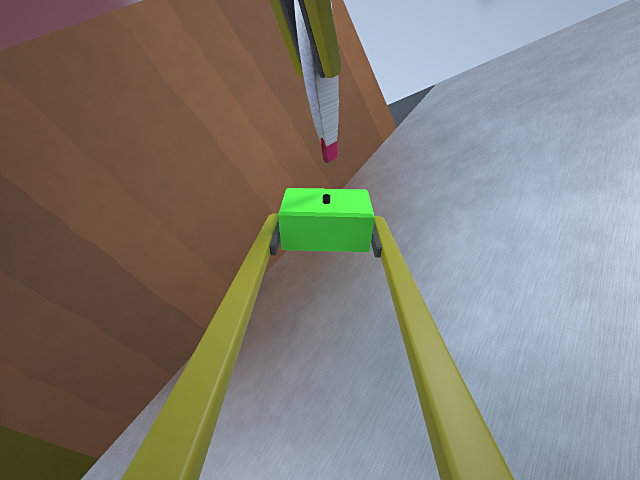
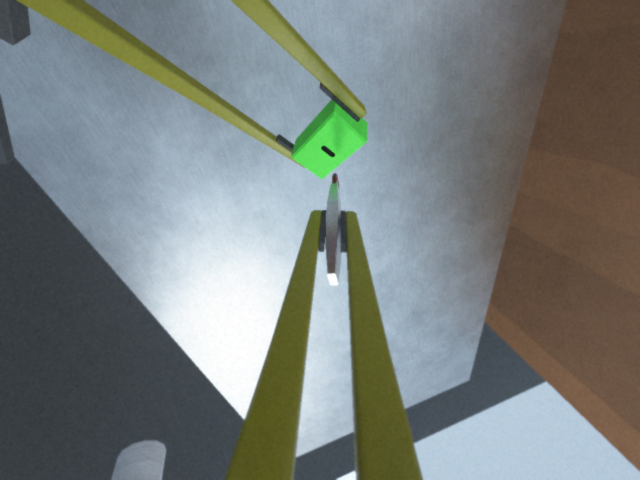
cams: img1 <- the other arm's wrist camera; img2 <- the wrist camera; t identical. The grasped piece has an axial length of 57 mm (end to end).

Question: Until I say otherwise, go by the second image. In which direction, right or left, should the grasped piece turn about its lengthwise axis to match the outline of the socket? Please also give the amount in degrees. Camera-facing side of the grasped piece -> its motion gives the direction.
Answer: Left, 37°
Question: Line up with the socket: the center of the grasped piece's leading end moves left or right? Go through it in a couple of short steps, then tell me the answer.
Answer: Leading end at (335, 178), socket at (328, 151)
Gap along the axis ≈ 12.0 mm
Pushed straight in, it lands at (337, 162)
Its miss has a component of 11.0 px right
Scale that way ≈ 2.05 px/mm
Offset = 11.0 / 2.05 = 5.4 mm
Answer: Left
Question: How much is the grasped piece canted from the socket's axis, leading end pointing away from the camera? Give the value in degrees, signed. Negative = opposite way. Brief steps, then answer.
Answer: If it were straight, the grasped piece would be seen about 42° from end-on
It's seen about 34° from end-on
Its rear end leans 42 - 34 = 8° towards the camera, so its leading end points away from the camera
Answer: 8
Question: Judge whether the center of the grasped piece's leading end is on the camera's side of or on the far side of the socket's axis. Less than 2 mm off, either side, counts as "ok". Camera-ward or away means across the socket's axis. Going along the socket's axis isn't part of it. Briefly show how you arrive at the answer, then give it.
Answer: The second image: leading end at (335, 178), socket at (328, 151)
The first image: leading end at (331, 159), socket at (326, 198)
Let g be the gap along the axis, d the offset away from the second image's camera, and s the offset to the right in the second image
s ≈ 5.4 mm
In the second image it looks 11.4 mm out along the axis: 0.6 g + 0.8 d - 0.03 s = 11.4
In the first image it looks 14.2 mm out along the axis: 0.89 g + 0.26 d + 0.37 s = 14.2
Solving: g = 12.2 mm, d = 5.3 mm
Answer: Far side
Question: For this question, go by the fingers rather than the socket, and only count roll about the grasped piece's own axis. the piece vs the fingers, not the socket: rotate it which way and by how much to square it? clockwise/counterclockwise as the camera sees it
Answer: clockwise, 12°
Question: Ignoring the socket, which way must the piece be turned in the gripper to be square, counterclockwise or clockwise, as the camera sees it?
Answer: It must be turned clockwise in the gripper.
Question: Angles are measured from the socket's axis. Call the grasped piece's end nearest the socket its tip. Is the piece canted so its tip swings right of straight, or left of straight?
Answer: Left
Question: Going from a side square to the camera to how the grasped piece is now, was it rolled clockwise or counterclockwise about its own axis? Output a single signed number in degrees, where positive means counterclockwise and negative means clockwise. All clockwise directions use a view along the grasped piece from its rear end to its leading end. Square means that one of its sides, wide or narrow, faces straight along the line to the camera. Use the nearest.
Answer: 11
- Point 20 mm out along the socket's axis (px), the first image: (327, 143)
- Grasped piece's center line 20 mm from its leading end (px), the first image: (324, 98)
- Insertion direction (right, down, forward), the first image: [-0.02, 0.80, 0.60]
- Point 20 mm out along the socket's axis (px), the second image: (323, 180)
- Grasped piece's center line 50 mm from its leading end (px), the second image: (333, 262)
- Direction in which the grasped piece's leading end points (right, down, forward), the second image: [0.04, -0.74, 0.67]
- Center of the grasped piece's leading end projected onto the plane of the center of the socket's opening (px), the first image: (330, 190)
